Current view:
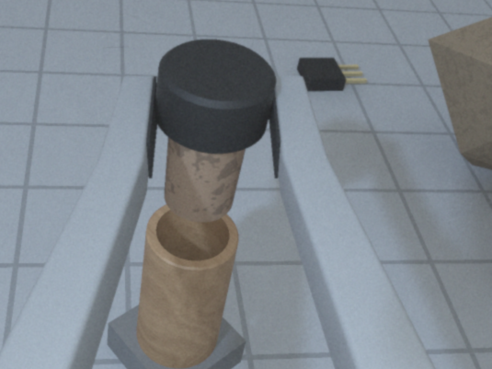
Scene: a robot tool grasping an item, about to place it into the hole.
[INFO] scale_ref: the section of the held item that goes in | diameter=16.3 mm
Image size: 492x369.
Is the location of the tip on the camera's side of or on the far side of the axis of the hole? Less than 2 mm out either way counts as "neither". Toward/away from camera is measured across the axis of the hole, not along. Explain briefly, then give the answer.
Tip at (198, 196), hole at (192, 232)
Gap along the axis ≈ 11.8 mm
Pushed straight in, it lands at (193, 232)
Its miss has a component of 0.9 px towards the camera
Scale that way ≈ 3.23 px/mm
Offset = 0.9 / 3.23 = 0.3 mm
Answer: neither
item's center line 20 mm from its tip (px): (209, 126)
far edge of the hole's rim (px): (197, 205)
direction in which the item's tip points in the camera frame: [-0.12, 0.79, 0.61]
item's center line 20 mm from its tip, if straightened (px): (209, 126)
